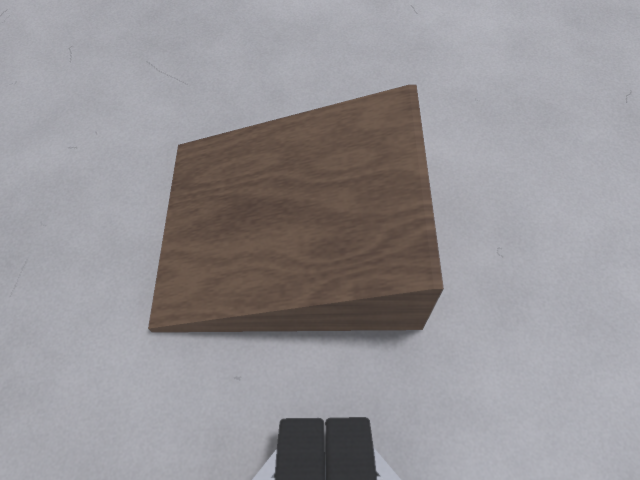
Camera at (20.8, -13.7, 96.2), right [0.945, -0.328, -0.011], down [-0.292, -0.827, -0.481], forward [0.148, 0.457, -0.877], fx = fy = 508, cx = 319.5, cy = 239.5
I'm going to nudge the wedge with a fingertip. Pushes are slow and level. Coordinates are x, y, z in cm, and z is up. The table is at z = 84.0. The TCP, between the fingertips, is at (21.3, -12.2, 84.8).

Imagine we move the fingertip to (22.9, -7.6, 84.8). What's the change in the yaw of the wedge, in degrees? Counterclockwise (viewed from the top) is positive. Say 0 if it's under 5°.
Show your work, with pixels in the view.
The push goes from (324, 432) to (321, 234).
In the view, it goes mostly up.
The center of mass is at (321, 214).
The push's line passes through the center of mass.
Pushing up, through the center of mass, slides it with almost no turn.
Answer: 0

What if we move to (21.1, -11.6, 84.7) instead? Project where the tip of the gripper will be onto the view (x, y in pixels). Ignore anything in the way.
(306, 412)
